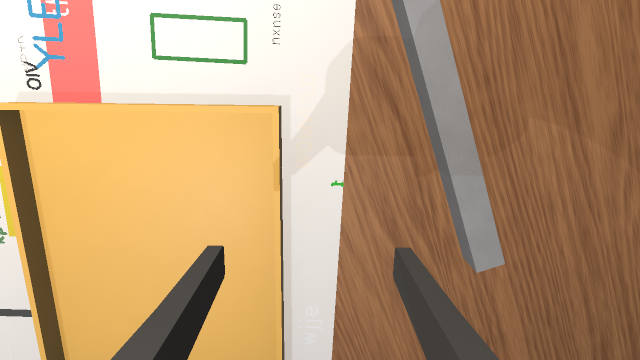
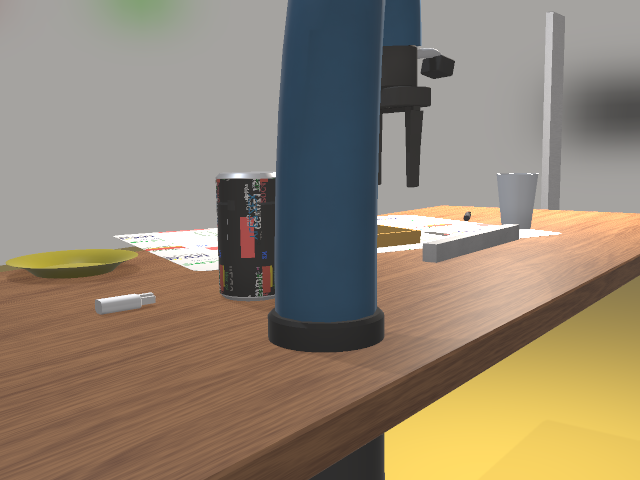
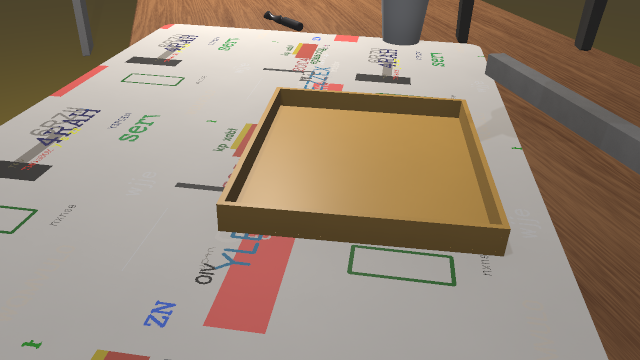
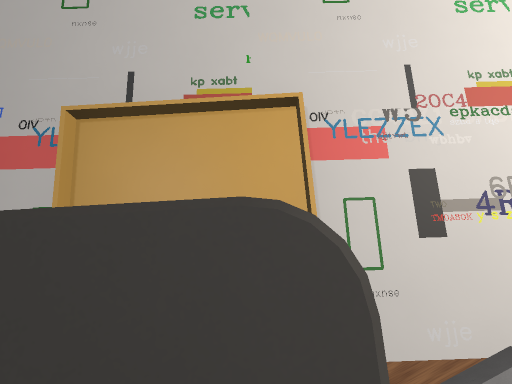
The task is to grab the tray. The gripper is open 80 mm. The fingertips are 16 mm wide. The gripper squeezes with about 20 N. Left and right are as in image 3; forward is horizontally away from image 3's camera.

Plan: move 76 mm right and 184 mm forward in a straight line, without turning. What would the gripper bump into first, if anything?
Nothing
